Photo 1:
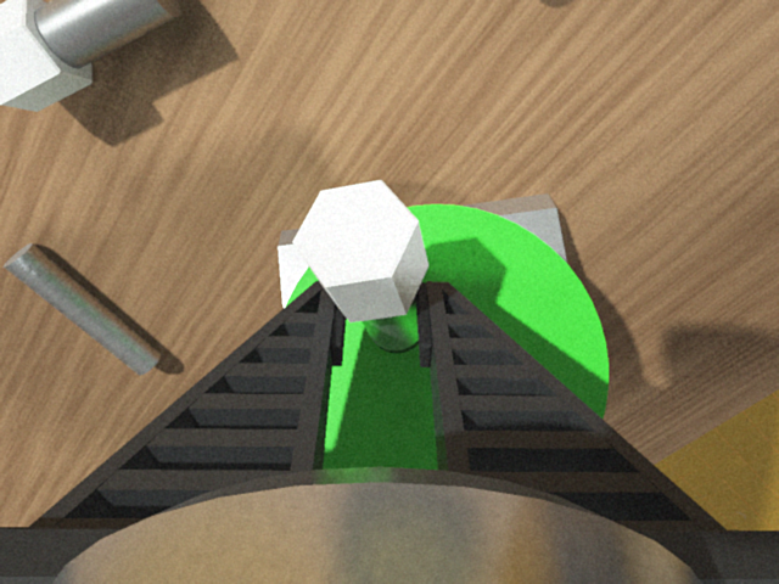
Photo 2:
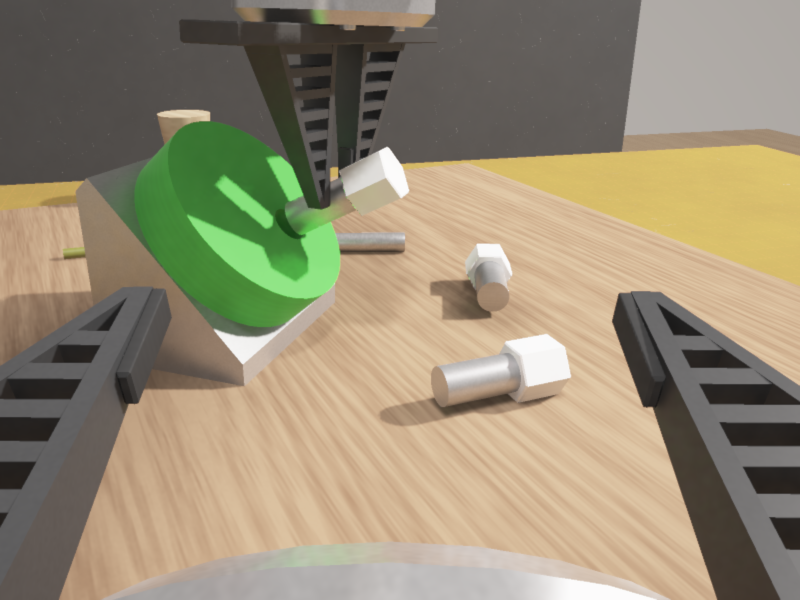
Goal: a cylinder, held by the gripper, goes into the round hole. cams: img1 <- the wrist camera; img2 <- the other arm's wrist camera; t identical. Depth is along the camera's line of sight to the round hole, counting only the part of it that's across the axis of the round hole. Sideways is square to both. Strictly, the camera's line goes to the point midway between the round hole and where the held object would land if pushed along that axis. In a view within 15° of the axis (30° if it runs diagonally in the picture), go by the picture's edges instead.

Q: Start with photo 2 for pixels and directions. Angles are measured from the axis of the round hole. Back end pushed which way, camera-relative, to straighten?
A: Toward the camera.
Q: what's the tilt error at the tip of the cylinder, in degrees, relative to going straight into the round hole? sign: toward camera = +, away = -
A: +3°
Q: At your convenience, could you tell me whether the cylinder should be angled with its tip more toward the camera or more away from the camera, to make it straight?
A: Away
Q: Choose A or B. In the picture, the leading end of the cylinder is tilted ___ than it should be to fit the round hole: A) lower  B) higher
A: B
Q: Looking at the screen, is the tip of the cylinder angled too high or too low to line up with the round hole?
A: Too high
